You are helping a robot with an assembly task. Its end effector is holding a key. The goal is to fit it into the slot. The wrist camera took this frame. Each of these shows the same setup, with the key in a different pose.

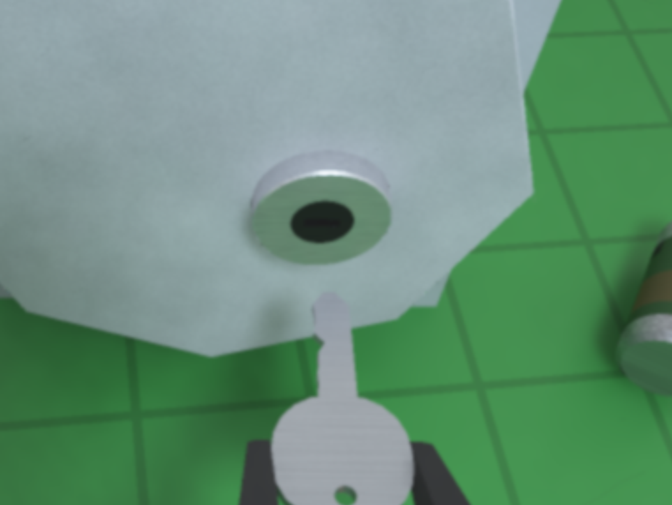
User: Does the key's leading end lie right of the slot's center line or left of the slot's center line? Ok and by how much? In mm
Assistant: 0.0 mm
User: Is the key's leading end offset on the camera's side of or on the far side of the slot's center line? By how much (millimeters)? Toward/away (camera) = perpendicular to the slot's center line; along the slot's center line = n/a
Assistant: 0.0 mm
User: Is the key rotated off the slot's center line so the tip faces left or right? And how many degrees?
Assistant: 0.0°
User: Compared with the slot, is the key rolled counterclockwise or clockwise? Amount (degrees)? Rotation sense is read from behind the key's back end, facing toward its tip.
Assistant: 0.0°
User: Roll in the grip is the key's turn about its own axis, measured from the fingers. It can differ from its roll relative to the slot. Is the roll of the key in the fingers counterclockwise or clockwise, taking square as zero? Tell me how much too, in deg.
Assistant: 0.0°

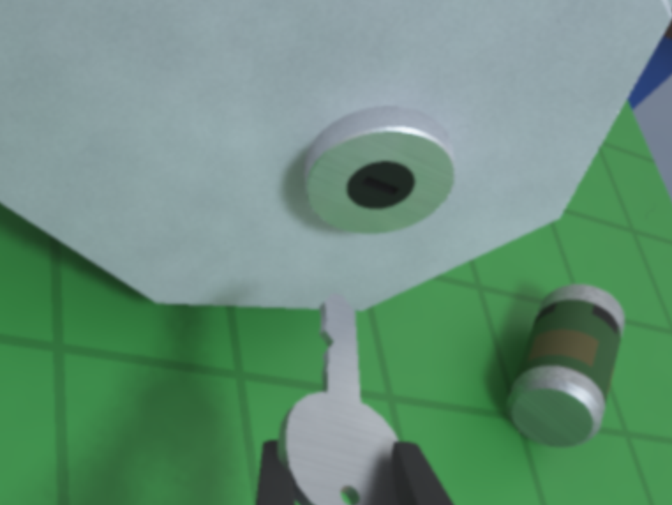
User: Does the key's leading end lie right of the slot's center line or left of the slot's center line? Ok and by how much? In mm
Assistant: 11.3 mm left
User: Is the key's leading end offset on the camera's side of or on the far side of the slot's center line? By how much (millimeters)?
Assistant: 12.3 mm to the far side
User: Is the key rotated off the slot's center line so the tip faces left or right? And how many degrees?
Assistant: 1.9° right
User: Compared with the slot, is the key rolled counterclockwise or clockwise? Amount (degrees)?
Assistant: 0.0°
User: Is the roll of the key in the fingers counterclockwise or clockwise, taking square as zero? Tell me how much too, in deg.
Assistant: 24.3° clockwise

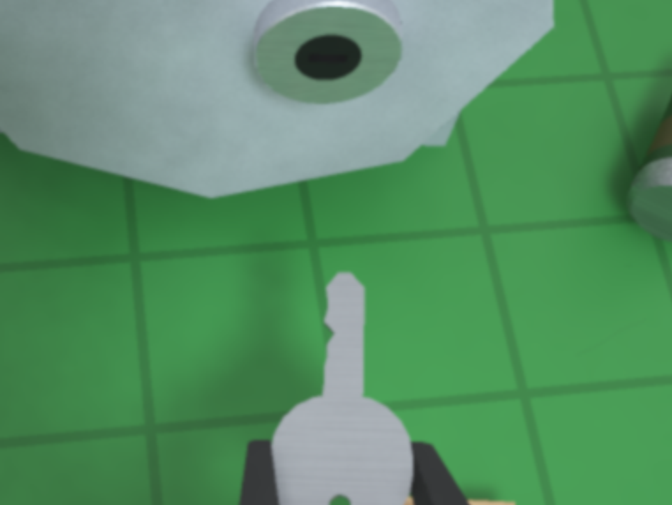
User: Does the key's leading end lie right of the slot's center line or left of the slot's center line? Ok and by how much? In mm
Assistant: 1.2 mm right
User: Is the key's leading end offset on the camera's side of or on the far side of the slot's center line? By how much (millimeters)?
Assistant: 8.4 mm to the far side
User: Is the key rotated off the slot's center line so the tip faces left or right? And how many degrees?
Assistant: 3.6° right
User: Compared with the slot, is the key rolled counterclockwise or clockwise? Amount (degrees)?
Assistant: 9.0° counterclockwise
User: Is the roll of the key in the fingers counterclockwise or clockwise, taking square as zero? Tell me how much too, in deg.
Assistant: 9.1° counterclockwise

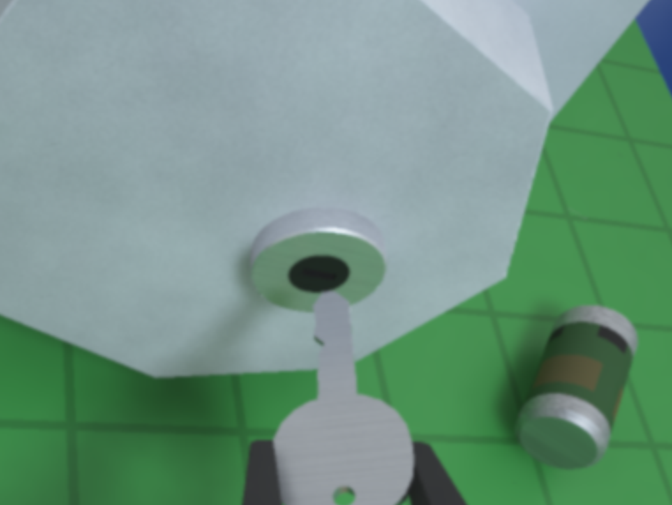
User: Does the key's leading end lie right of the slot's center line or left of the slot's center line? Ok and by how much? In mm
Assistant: 1.8 mm right
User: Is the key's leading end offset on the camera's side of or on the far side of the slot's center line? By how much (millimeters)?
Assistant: 10.7 mm to the camera's side
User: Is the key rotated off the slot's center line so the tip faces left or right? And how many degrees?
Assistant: 0.0°
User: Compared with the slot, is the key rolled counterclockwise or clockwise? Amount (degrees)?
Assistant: 30.5° counterclockwise
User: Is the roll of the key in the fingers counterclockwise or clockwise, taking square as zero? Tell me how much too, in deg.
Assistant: 15.7° counterclockwise
